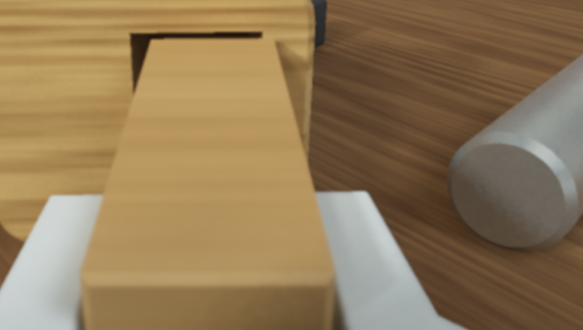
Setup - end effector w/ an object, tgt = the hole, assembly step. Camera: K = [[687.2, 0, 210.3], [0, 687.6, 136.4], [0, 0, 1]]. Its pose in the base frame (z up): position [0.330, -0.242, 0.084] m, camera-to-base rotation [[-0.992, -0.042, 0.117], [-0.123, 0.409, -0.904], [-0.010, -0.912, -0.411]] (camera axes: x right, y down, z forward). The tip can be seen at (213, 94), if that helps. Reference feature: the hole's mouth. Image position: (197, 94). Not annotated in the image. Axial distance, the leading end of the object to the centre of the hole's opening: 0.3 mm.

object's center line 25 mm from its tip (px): (212, 150)
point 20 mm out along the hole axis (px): (196, 137)
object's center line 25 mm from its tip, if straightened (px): (214, 150)
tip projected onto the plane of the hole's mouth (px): (212, 94)

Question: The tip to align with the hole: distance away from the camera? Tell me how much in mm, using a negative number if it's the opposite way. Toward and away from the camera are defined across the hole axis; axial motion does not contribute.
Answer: 0

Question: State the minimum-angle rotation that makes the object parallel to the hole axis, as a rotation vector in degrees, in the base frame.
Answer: [0, 0, 1]

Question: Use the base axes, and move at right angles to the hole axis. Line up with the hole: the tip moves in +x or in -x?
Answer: +x

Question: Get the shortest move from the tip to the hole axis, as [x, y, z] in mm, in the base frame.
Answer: [3.0, 0.4, -0.1]

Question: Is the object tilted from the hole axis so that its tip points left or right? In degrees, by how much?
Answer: 1° right

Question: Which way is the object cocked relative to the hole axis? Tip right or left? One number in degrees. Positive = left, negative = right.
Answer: -1

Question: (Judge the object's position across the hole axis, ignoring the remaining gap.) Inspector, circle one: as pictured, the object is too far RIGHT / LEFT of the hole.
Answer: Right
